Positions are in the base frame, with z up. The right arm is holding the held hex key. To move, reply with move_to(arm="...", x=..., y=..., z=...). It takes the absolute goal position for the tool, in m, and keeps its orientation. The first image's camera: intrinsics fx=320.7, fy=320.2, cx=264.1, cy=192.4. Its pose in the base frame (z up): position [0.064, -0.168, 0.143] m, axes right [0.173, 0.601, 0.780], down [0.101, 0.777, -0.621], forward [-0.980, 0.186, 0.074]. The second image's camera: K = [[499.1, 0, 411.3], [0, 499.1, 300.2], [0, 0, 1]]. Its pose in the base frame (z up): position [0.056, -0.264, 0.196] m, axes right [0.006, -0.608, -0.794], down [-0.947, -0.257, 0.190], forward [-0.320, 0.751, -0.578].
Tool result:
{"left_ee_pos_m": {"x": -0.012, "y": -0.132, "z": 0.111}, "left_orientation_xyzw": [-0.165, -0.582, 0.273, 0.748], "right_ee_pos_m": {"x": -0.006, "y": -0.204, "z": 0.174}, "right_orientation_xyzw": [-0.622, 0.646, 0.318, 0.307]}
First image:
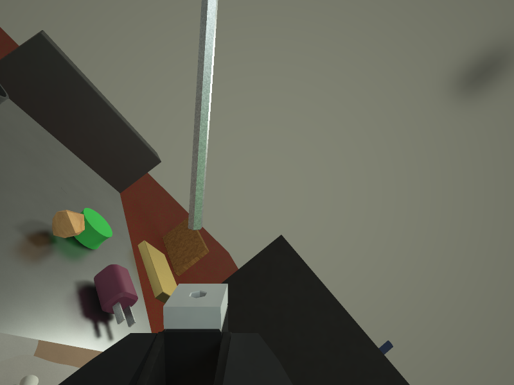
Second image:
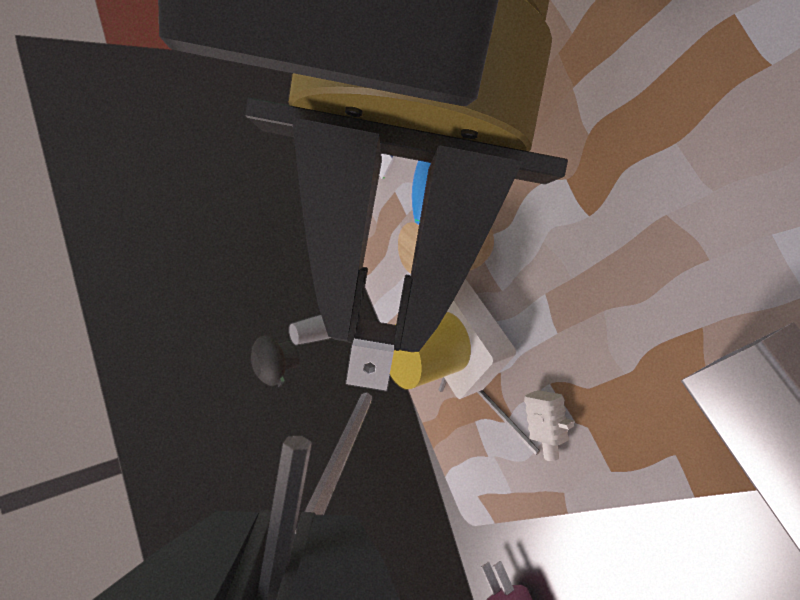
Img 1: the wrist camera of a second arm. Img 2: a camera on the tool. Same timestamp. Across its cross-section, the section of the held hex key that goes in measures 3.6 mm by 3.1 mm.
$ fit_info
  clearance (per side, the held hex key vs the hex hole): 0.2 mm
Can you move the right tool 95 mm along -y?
move_to(arm="right", x=-0.006, y=-0.299, z=0.174)
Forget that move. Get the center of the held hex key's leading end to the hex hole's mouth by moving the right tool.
move_to(arm="right", x=-0.005, y=-0.191, z=0.164)
